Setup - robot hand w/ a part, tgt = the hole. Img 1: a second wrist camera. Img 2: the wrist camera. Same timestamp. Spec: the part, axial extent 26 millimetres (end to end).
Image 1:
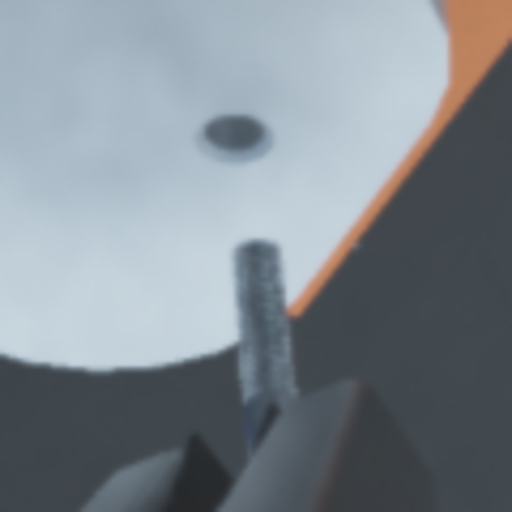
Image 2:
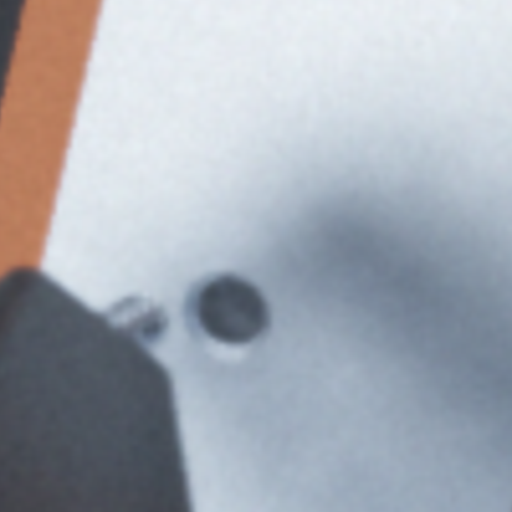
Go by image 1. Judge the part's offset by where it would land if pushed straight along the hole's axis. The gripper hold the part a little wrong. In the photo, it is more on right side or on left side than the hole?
Right side
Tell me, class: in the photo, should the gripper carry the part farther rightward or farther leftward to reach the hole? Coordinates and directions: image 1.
It should carry it farther leftward.
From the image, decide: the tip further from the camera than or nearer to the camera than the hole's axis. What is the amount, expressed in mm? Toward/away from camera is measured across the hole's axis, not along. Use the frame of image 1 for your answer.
3 mm further
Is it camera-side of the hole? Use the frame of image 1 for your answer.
No.
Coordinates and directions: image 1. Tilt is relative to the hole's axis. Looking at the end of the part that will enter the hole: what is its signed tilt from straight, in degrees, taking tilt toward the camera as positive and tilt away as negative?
4°
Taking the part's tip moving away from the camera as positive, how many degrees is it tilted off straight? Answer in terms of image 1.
-4°
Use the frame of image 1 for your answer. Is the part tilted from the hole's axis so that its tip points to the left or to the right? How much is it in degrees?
5° left
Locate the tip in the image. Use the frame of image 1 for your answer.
(256, 250)
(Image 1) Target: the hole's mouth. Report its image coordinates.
(234, 139)
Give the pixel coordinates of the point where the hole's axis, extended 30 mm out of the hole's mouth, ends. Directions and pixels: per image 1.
(225, 462)
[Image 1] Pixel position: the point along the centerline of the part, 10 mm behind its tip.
(266, 360)
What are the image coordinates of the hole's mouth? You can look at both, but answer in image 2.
(226, 315)
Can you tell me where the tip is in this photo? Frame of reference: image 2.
(143, 321)
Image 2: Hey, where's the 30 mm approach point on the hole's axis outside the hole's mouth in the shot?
(39, 491)
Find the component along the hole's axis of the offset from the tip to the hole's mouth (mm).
9
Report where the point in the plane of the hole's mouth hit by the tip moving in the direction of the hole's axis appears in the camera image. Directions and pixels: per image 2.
(194, 276)
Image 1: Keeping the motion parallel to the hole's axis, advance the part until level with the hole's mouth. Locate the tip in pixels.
(258, 161)
